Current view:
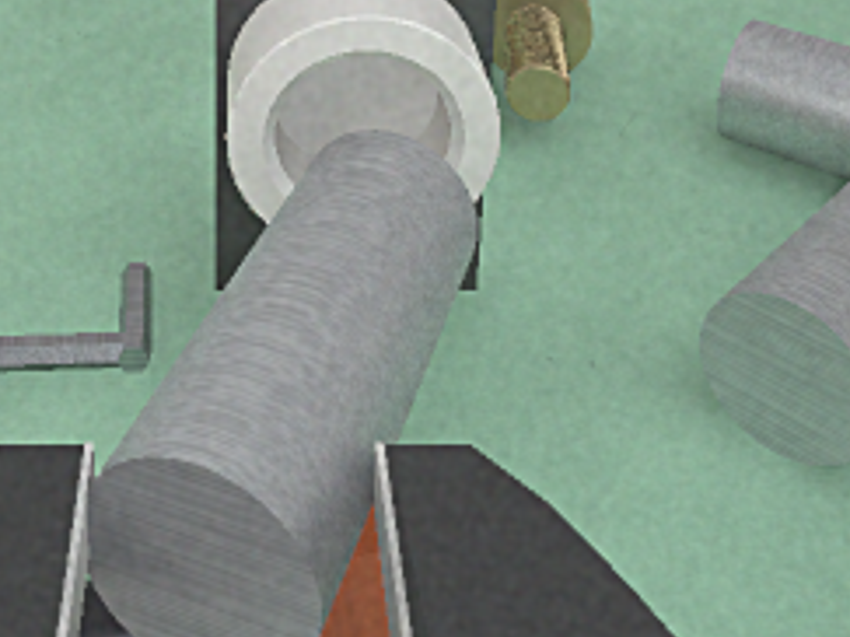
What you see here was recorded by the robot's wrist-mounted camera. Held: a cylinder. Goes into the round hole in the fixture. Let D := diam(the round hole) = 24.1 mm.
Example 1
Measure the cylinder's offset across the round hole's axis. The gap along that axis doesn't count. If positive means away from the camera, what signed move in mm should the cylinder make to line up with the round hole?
-3.6 mm
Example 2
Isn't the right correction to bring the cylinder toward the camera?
Yes
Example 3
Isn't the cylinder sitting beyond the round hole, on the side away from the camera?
Yes
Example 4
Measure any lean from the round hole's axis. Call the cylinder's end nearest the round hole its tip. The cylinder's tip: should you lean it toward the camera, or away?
toward
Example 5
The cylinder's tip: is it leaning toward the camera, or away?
away
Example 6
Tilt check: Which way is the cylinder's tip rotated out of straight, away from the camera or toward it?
The tip is rotated 5.9° away from the camera.
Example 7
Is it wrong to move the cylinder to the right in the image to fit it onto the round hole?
Yes
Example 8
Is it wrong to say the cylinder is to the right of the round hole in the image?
No
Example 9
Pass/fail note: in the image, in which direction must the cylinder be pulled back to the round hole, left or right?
Left
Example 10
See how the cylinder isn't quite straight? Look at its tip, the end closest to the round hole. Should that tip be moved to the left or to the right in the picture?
Left
